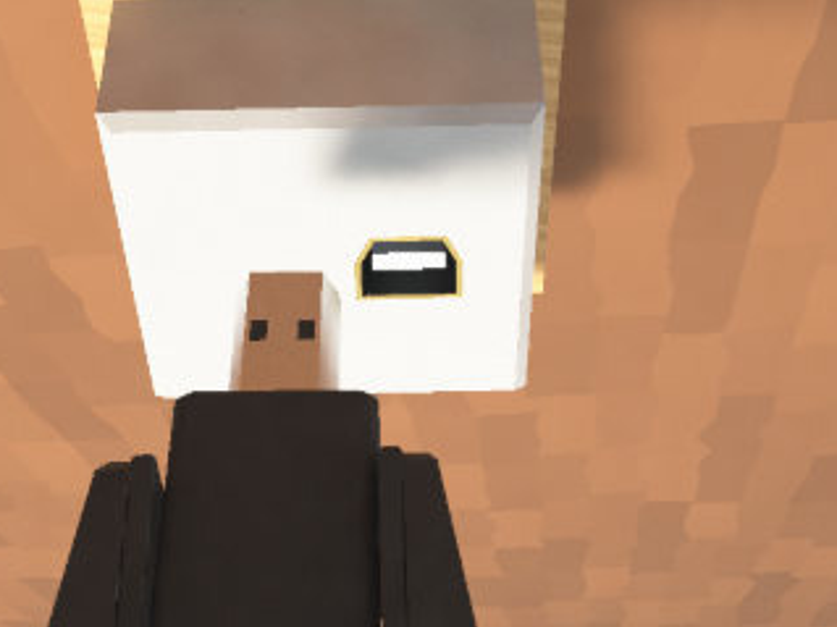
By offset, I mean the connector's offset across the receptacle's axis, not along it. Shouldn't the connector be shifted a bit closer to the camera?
No

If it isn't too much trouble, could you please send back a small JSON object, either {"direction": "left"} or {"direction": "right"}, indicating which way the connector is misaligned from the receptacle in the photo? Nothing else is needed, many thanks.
{"direction": "left"}

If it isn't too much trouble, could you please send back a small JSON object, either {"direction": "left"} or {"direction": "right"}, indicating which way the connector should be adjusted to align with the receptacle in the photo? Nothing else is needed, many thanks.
{"direction": "right"}

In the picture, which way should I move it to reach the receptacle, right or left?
right
